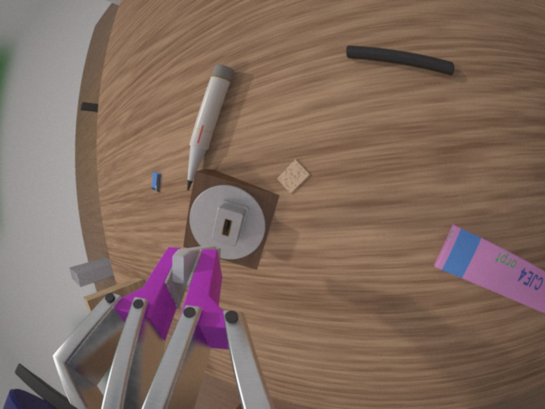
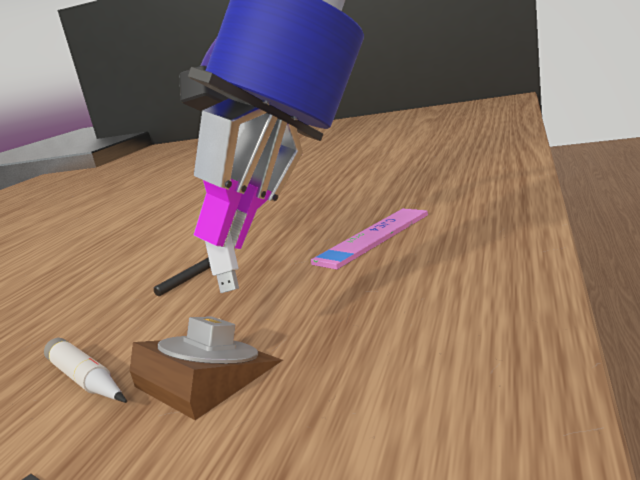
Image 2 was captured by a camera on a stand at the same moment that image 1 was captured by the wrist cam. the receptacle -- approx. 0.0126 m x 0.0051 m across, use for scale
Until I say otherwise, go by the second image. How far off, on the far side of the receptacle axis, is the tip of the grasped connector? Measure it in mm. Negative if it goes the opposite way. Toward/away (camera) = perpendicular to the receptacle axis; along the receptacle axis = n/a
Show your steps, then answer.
The second image: tip at [229, 290], receptacle at [212, 320]
The first image: tip at [217, 257], receptacle at [226, 227]
Let g be the gap along the axis, d the offset away from the second image's camera, and s the offset to the right in the second image
s ≈ 8.8 mm
In the second image it looks 19.5 mm out along the axis: 0.98 g + 0.18 d = 19.5
In the first image it looks 19.5 mm out along the axis: 0.42 g - 0.86 d + 0.29 s = 19.5
Solving: g = 21.6 mm, d = -9.2 mm
Answer: -9.2

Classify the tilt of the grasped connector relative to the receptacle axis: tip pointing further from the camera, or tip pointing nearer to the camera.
Nearer

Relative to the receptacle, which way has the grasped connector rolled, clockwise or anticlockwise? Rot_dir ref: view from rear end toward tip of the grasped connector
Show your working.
Across its tip, its midline runs from [222, 292] to [237, 288]
Matched to the receptacle, that would run from [224, 292] to [235, 289]
So it's rolled about 15° anticlockwise
Answer: Anticlockwise
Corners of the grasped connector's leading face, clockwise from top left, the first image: [214, 247], [220, 248], [220, 266], [214, 265]
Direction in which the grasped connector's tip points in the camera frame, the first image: [0.10, 0.12, 0.99]
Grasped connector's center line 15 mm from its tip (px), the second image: [224, 267]
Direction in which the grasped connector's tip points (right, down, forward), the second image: [0.23, 0.97, -0.09]
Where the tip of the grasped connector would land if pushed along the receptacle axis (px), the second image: [225, 324]
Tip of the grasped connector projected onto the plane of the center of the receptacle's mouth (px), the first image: [225, 243]
